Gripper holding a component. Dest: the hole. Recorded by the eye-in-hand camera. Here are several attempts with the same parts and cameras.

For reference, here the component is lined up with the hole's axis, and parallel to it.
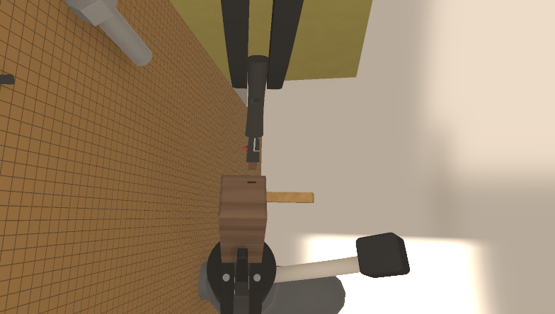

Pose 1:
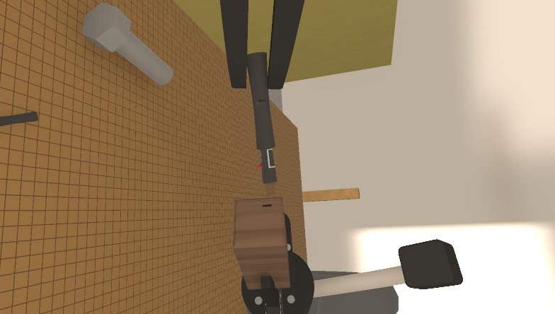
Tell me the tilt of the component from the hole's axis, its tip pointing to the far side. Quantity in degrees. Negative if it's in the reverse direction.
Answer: -18.0

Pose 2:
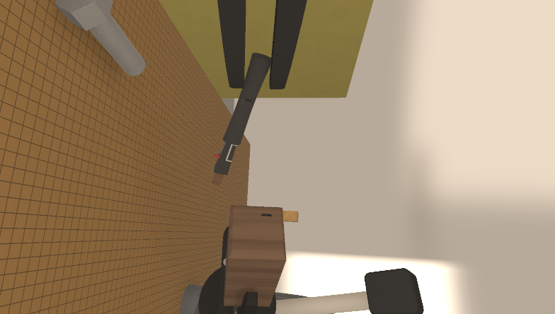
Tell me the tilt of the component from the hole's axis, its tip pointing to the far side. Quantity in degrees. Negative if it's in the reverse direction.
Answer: -11.3
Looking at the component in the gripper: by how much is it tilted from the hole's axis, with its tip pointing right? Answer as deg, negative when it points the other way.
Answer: -12.5

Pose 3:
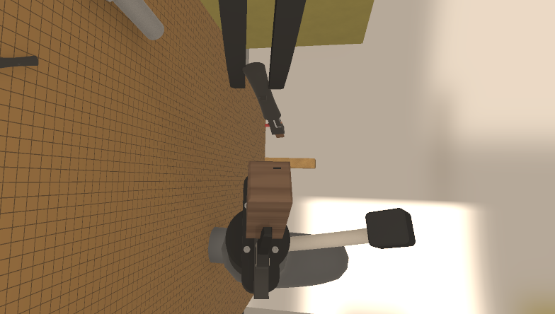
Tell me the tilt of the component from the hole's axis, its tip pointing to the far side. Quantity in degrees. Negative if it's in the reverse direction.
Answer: 16.7
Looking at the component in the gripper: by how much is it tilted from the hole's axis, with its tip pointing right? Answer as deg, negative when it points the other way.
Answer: 11.6

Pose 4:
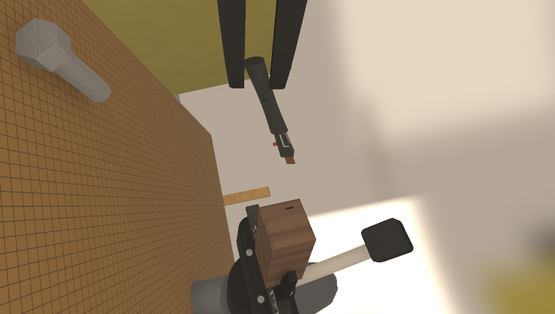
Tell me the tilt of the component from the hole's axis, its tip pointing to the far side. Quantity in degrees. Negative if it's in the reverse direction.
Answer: 7.1
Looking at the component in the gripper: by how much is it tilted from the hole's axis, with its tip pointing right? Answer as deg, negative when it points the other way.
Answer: 17.5
